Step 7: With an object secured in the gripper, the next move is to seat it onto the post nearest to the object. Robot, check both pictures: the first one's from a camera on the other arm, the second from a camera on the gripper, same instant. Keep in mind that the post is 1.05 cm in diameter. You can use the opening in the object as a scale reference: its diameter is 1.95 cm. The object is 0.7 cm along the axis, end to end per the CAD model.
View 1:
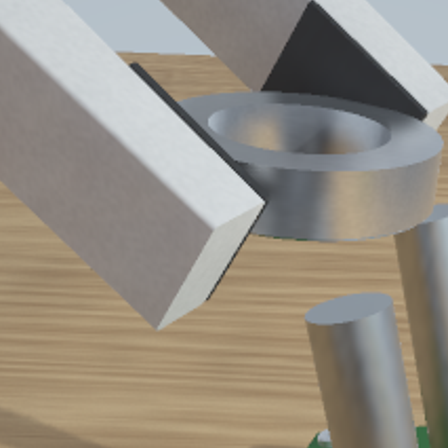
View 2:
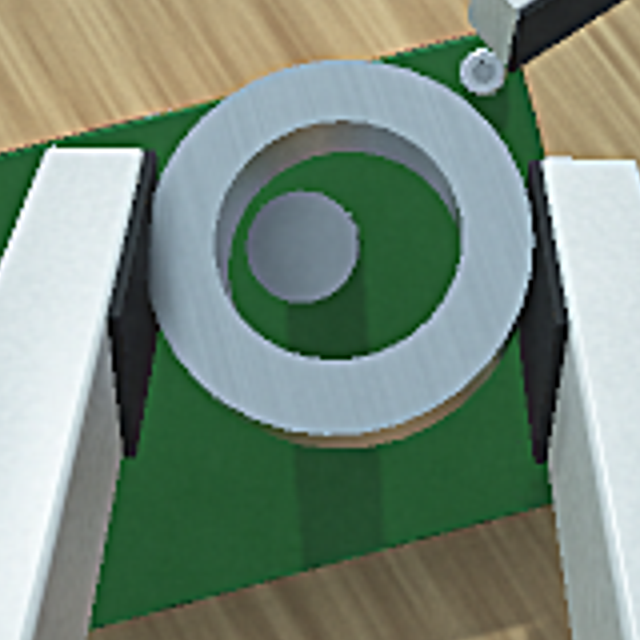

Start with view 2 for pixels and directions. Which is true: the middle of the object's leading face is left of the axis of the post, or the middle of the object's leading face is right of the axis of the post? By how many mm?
right, 4.4 mm
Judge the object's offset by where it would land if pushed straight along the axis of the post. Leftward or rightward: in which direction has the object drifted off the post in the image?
Rightward
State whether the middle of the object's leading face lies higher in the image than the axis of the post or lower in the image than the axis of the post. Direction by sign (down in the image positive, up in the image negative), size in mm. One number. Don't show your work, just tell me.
+1.1
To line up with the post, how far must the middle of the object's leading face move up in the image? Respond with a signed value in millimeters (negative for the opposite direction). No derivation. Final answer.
+1.1
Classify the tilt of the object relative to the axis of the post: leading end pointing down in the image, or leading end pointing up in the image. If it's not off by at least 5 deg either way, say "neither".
down
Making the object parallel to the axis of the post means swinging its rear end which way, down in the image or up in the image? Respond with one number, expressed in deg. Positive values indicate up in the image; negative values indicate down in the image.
-18
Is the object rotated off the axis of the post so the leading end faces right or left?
right
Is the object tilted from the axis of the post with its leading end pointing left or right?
right
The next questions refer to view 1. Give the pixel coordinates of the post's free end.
(348, 307)
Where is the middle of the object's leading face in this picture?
(294, 192)
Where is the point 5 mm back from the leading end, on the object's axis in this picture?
(298, 146)
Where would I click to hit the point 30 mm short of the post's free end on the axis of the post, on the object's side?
(295, 36)
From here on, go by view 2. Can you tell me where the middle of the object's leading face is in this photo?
(345, 260)
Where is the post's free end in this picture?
(302, 246)
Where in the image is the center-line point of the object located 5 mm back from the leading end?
(340, 243)
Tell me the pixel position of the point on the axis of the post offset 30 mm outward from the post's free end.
(280, 250)
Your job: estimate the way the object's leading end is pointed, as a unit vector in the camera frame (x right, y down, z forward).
[0.04, 0.41, 0.91]
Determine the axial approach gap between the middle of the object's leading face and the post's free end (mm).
14.8 mm
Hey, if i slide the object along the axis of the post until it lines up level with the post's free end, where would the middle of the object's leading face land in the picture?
(348, 257)
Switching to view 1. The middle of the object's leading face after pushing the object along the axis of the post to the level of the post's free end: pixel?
(321, 321)
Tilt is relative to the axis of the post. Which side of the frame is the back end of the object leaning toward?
Right
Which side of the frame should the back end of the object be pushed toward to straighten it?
Left
